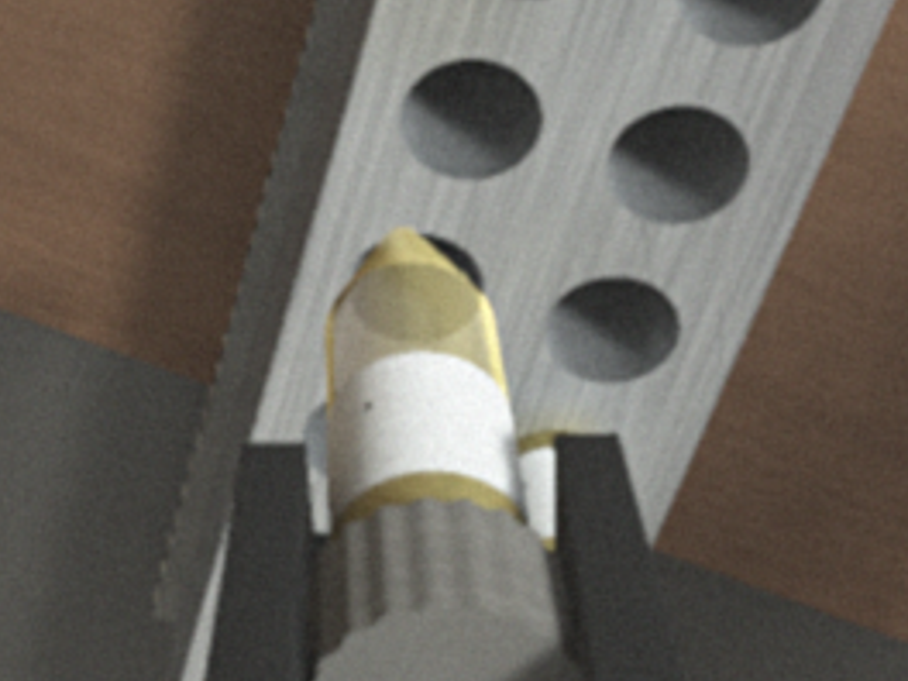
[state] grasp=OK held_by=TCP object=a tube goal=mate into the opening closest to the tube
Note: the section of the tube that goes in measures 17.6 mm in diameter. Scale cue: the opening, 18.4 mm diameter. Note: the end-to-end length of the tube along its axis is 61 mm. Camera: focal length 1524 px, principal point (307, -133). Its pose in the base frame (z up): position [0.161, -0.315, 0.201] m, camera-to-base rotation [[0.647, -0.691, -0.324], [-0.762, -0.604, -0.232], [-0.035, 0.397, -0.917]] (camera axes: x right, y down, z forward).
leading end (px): (400, 243)
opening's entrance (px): (471, 120)
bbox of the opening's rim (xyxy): [399, 58, 542, 179]
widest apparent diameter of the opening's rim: 144 px
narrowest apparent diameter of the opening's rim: 121 px
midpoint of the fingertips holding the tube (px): (434, 536)
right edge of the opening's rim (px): (543, 115)
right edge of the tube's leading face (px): (420, 241)
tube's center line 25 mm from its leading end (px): (415, 393)
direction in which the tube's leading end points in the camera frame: [0.00, -0.36, 0.93]
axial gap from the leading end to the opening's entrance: 24.1 mm
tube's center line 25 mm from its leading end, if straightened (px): (406, 401)
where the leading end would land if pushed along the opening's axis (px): (396, 126)
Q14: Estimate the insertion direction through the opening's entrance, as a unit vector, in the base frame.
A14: [0.00, 0.00, -1.00]
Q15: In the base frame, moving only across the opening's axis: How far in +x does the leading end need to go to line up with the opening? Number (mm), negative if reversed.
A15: 6.9
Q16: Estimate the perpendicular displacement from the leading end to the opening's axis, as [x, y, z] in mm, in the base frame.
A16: [6.9, -6.5, 0.0]
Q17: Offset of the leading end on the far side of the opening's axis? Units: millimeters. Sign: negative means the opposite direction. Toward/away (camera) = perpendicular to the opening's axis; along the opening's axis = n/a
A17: 0.1
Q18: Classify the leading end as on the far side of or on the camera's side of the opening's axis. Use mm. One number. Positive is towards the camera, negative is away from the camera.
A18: -0.1
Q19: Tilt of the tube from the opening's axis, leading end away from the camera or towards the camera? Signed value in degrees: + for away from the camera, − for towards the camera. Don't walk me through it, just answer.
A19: 2
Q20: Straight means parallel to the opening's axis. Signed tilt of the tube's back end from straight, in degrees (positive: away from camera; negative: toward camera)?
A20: -2°
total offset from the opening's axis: 9.5 mm
